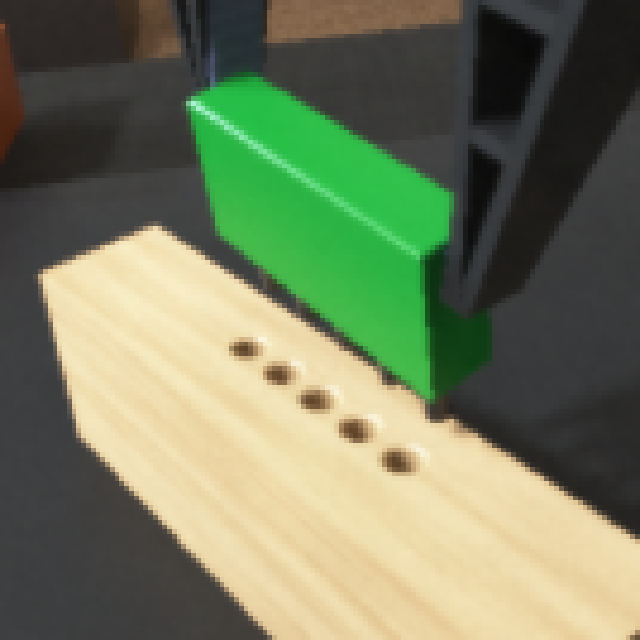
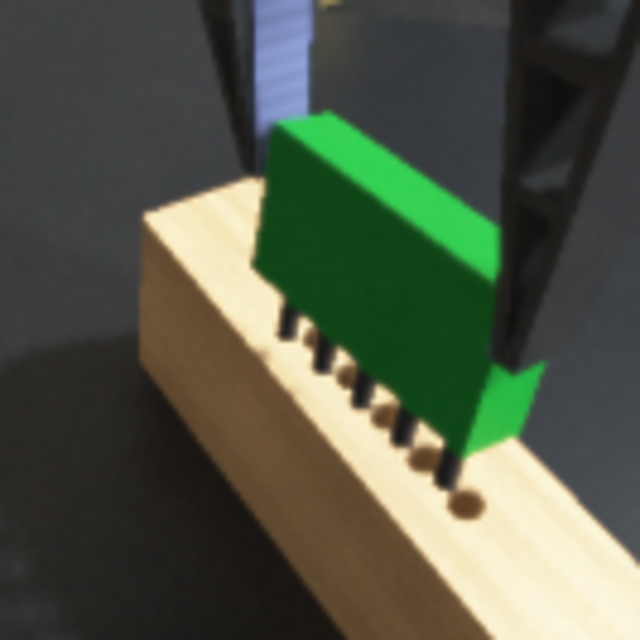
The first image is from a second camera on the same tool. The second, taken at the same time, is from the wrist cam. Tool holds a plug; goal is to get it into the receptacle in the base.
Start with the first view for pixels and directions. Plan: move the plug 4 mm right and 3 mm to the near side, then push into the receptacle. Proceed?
Not yet. That move goes the wrong way. Tilt the plug's top 2° right and 12° to the far side, pivoting on its bottom. Move the plug 4 mm left and 3 mm to the near side. Then push it straight in.
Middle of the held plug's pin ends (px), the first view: (349, 343)
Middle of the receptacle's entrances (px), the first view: (320, 398)
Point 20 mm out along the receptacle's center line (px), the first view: (305, 262)
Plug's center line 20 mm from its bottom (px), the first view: (332, 223)
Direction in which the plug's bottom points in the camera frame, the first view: [0.16, 0.74, 0.65]
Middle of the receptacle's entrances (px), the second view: (385, 414)
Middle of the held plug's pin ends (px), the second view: (360, 404)
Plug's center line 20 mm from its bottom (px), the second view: (392, 271)
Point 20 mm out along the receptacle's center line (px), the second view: (415, 310)
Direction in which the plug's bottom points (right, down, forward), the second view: [-0.16, 0.82, 0.55]
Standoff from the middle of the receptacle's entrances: 6 mm
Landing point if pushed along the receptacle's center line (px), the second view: (353, 431)
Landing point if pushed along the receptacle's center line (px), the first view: (353, 379)

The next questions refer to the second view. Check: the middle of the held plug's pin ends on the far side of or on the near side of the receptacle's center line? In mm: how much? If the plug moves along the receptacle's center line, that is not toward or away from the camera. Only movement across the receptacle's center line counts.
4 mm to the near side

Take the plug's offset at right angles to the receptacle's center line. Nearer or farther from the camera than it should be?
nearer
